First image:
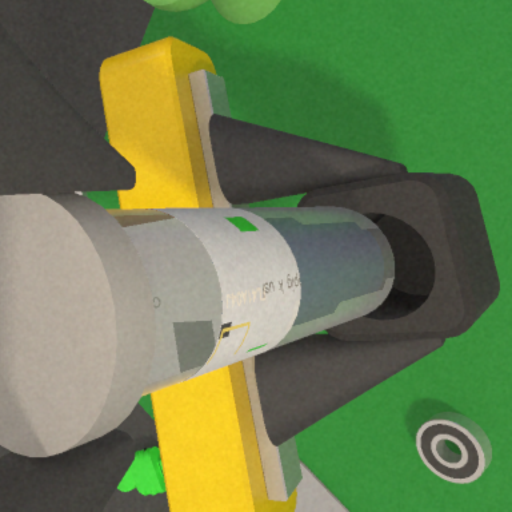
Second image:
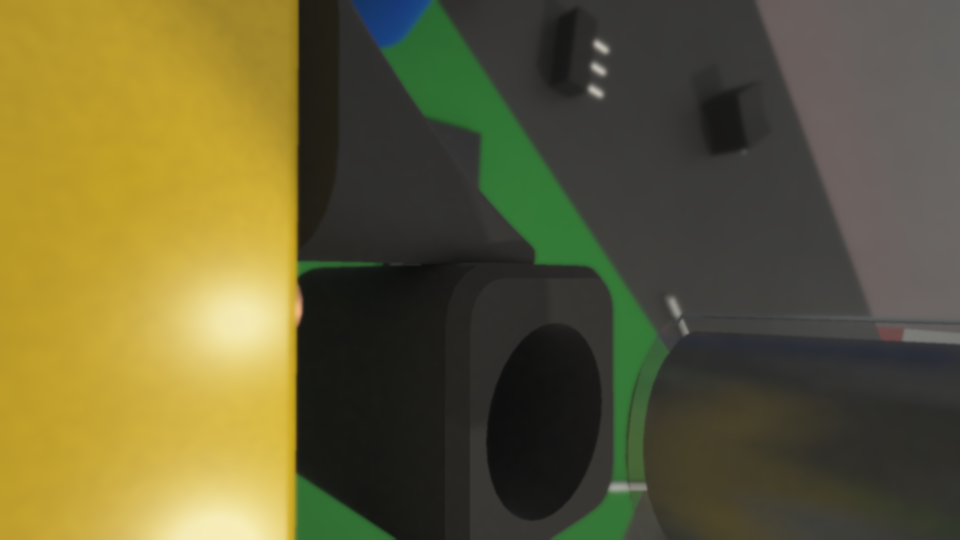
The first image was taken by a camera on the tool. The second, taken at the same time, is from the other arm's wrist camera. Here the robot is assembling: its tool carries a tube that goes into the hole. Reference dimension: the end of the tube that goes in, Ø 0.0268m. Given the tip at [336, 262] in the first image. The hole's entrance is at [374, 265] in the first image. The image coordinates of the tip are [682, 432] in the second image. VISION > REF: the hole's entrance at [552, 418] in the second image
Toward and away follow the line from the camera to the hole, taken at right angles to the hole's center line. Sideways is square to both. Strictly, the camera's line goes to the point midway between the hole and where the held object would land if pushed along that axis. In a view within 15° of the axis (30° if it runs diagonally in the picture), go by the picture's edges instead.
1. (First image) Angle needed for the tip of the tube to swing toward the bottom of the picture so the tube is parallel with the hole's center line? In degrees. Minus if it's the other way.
-3

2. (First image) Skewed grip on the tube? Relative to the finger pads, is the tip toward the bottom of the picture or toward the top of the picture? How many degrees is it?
2 deg down

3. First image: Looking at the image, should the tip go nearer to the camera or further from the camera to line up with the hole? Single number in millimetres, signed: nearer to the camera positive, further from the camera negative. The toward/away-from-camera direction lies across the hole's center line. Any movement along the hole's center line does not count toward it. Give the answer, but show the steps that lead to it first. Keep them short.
The first image: tip at [336, 262], hole at [374, 265]
The second image: tip at [682, 432], hole at [552, 418]
Let g be the gap along the axis, d the offset away from the first image's camera, and s the offset downward in the first image
s ≈ -3.9 mm
In the first image it looks 7.4 mm out along the axis: 0.27 g + 0.96 d + 0.04 s = 7.4
In the second image it looks 14.3 mm out along the axis: 0.83 g - 0.47 d + 0.3 s = 14.3
Solving: g = 19.9 mm, d = 2.3 mm
Answer: 2.3

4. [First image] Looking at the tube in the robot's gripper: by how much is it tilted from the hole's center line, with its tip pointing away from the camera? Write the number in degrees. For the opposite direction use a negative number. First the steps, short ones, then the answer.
If it were straight, the tube would be seen about 18° from end-on
It's seen about 21° from end-on
Its rear end leans 21 - 18 = 3° further from the camera, so its tip points nearer to the camera
Answer: -3
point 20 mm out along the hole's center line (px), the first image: [351, 274]
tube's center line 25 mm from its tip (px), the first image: [292, 269]
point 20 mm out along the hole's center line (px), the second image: [692, 454]
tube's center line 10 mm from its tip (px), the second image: [784, 453]
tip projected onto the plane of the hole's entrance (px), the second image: [539, 399]
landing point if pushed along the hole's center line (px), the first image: [360, 254]

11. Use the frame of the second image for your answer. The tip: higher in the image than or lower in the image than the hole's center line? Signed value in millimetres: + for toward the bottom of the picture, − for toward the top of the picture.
-2.2

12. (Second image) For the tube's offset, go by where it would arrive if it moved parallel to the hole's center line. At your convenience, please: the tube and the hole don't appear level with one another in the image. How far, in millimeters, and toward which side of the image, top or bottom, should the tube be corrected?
Toward the bottom, 2.2 mm
